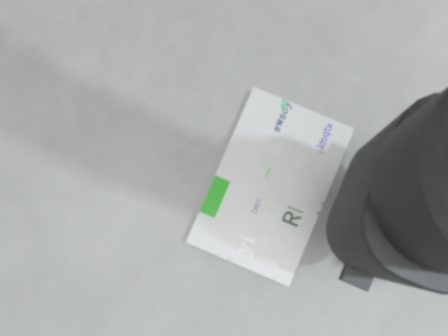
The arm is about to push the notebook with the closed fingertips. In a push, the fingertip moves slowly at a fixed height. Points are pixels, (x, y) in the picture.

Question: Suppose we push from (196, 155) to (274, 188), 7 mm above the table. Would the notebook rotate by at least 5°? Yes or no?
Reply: No
